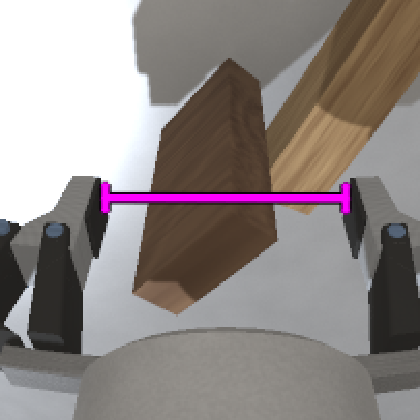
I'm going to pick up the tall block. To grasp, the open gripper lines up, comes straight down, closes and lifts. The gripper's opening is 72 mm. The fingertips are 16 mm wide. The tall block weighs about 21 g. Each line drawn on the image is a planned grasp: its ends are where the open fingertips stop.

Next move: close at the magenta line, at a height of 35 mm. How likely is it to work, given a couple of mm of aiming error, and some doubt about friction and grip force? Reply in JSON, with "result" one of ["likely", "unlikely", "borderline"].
{"result": "likely"}
